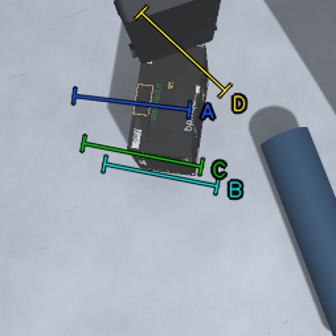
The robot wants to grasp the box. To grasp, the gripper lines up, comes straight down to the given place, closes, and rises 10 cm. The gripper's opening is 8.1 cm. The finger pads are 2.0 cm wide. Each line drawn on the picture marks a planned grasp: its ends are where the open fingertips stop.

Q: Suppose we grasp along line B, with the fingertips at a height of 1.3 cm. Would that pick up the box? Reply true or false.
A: true
